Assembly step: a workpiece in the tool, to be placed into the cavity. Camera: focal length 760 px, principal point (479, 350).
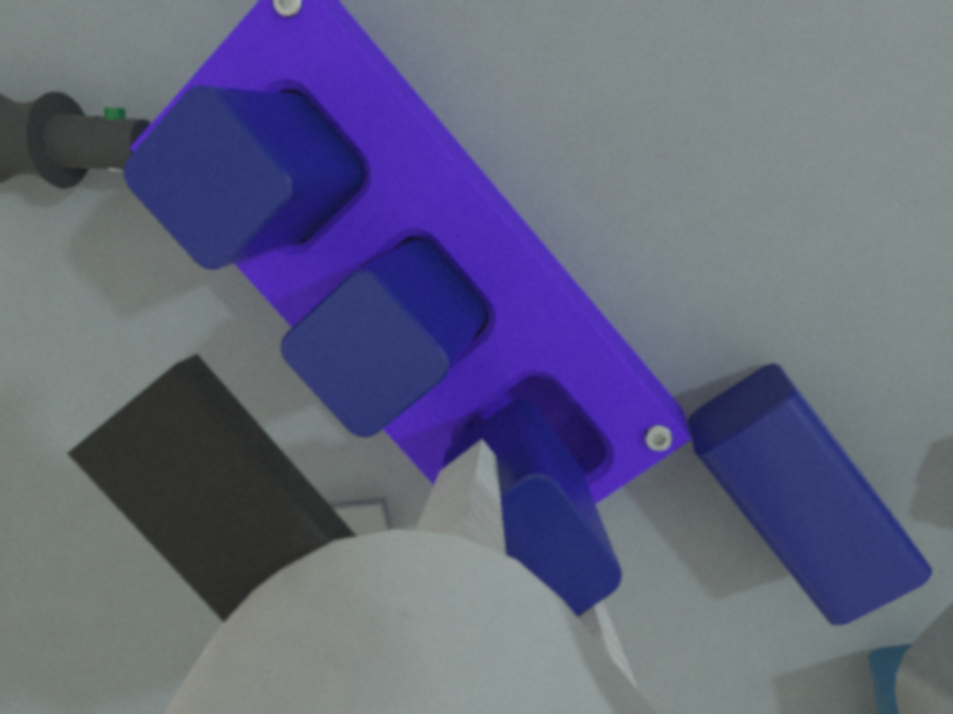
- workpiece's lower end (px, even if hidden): (512, 465)
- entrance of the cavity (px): (531, 447)
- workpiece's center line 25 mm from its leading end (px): (517, 502)
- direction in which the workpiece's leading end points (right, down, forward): [0.00, -0.17, 0.98]
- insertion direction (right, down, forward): [0.17, -0.28, 0.94]
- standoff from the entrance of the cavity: 3.0 mm
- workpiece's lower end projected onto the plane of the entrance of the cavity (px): (514, 460)
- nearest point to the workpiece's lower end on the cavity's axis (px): (530, 452)
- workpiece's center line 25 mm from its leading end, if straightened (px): (497, 514)
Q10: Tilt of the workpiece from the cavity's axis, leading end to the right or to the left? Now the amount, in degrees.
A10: 8° left
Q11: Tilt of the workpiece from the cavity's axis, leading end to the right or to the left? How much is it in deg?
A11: 8° left
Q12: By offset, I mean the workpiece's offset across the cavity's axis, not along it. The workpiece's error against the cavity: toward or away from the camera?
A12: Away
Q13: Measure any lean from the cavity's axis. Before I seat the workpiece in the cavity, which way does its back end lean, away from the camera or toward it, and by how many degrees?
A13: Toward the camera, by 9 degrees.
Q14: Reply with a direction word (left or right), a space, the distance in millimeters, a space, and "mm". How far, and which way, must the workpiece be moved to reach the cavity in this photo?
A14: right 3.2 mm
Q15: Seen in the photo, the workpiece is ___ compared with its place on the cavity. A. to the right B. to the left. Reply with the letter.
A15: B
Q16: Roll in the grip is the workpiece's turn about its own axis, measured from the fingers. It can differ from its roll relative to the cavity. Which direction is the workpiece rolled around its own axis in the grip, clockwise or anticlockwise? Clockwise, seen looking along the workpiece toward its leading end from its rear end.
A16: clockwise
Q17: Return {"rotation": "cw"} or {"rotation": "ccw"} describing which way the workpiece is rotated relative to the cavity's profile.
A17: {"rotation": "cw"}
